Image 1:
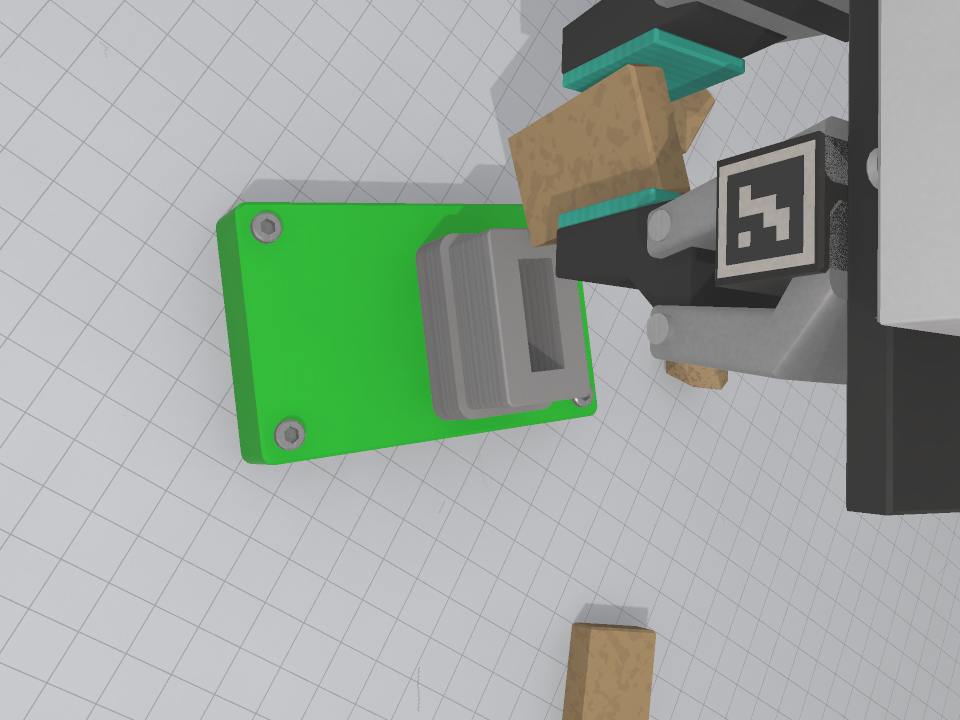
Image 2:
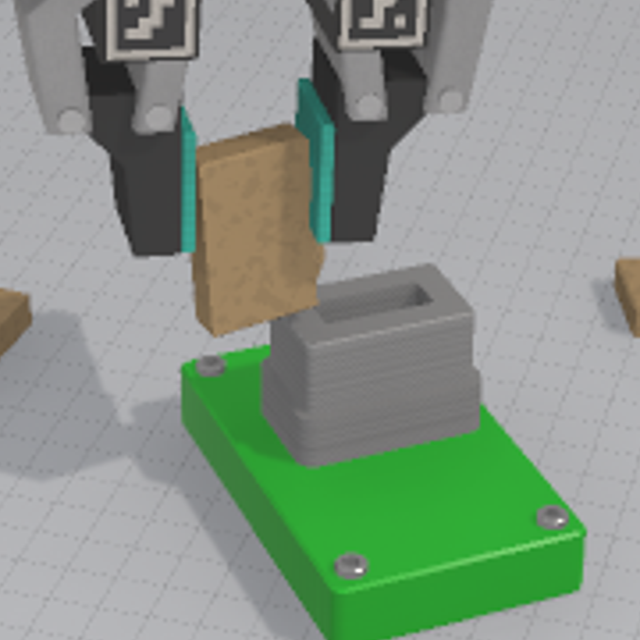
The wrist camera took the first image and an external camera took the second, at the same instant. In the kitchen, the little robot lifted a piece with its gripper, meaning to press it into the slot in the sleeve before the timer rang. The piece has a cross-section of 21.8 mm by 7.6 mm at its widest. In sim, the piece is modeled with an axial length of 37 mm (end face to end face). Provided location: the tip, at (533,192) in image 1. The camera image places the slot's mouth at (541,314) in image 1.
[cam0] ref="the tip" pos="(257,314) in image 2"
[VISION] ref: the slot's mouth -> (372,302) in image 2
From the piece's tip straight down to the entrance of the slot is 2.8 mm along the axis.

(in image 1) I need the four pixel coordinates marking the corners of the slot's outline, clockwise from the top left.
(517,258), (551,257), (564,368), (531,372)
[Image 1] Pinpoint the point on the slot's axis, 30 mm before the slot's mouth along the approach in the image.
(644,292)
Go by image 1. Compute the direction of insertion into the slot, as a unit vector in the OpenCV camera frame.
[-0.53, 0.08, 0.84]
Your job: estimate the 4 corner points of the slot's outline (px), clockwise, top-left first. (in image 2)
(309,303), (417,282), (434,302), (326,324)
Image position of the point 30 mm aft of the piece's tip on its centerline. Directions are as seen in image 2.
(247,174)
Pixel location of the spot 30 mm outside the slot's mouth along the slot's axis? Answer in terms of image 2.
(374,163)
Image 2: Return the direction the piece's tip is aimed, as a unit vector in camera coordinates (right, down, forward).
[0.01, 0.80, 0.60]
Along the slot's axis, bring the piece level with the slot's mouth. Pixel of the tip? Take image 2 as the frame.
(257,327)
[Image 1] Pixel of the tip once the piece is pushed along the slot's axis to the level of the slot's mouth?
(525,196)
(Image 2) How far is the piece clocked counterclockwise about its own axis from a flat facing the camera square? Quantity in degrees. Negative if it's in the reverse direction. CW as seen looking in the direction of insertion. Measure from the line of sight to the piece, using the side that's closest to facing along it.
+24.0
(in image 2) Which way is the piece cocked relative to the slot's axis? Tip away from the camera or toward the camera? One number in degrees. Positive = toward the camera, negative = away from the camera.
-1.1
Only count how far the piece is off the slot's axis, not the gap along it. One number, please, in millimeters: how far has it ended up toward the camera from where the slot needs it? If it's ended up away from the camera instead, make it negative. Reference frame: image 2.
+9.5 mm
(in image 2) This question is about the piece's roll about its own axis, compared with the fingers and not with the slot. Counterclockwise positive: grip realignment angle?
-14.0°
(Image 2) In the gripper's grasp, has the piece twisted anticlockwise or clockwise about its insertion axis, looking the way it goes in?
Anticlockwise
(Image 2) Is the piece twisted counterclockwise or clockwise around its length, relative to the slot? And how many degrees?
Counterclockwise, 5.1 degrees
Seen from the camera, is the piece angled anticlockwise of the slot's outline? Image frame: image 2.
Yes
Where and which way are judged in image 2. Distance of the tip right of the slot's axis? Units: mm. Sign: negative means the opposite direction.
-21.9
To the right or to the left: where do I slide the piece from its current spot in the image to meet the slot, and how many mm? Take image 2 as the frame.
To the right, 21.9 mm
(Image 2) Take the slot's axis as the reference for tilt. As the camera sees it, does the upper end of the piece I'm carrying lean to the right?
No
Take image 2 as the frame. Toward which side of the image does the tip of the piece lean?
Right
